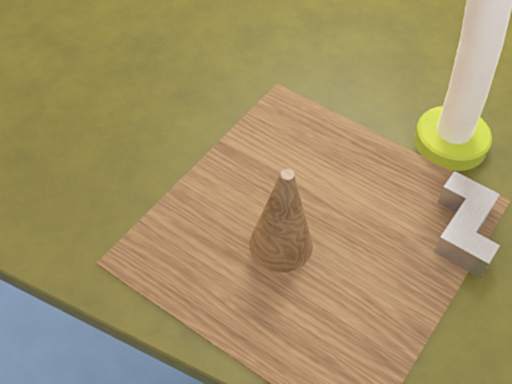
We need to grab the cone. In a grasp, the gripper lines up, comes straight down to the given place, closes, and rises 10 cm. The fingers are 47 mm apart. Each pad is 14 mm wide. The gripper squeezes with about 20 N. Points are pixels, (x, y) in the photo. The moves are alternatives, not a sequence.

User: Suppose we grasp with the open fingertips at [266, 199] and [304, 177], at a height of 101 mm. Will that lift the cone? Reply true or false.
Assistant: true

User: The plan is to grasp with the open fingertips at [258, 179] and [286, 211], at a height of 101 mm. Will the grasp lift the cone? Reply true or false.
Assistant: false

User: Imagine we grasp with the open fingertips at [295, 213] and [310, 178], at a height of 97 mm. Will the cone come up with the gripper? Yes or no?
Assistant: No
